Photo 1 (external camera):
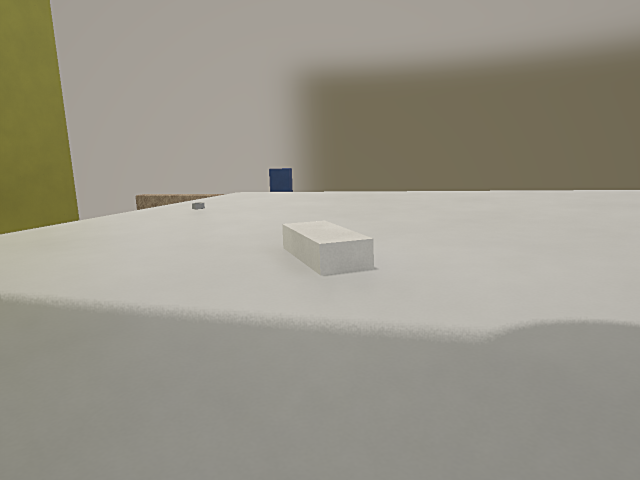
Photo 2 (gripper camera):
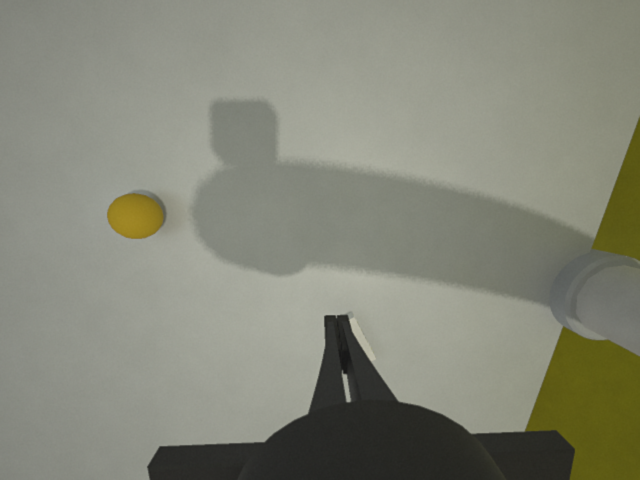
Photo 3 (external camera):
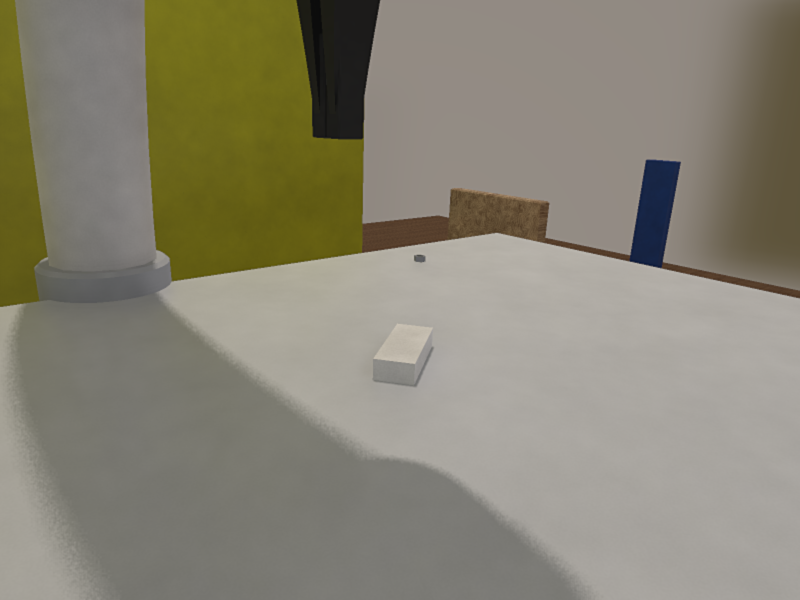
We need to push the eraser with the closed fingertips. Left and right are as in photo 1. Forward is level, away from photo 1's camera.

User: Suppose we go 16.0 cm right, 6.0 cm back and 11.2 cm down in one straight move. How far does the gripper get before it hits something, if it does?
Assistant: About 18.2 cm
